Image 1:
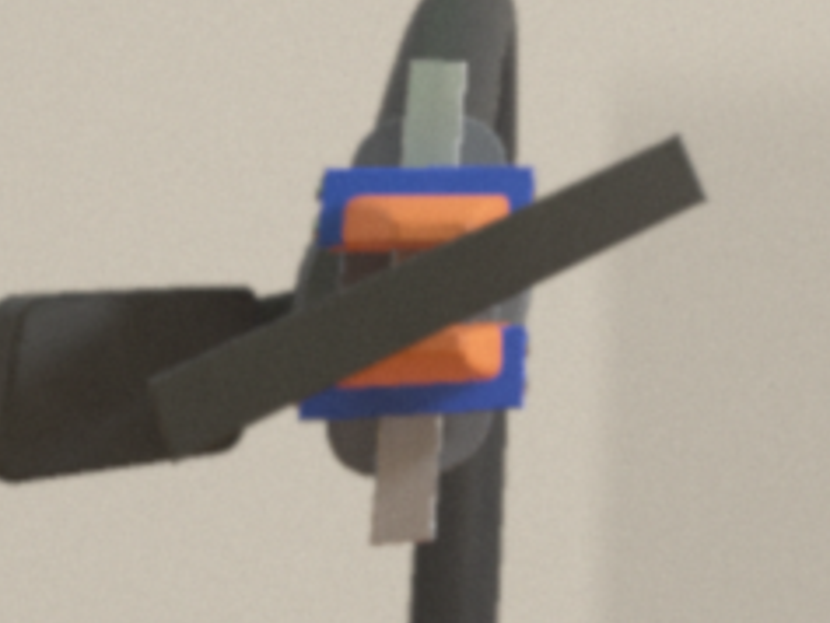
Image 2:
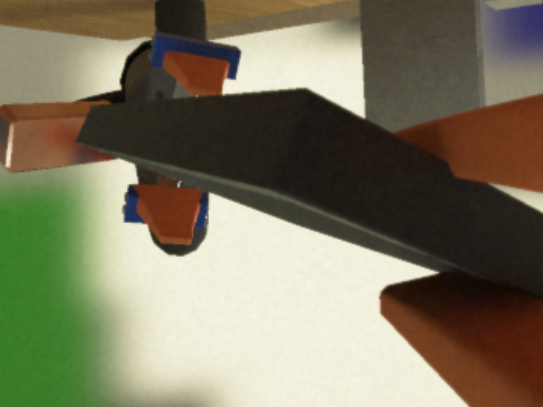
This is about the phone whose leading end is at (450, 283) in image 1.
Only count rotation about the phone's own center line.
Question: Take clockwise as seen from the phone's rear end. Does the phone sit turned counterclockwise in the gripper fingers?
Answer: no
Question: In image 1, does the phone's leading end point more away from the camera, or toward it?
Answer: toward
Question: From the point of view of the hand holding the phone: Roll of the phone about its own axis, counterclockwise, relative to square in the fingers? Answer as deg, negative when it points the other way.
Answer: -24
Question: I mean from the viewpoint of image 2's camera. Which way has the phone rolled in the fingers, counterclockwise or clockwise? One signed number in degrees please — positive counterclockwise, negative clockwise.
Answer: -24
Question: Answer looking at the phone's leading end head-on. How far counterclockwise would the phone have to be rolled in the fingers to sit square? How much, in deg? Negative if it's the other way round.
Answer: -24
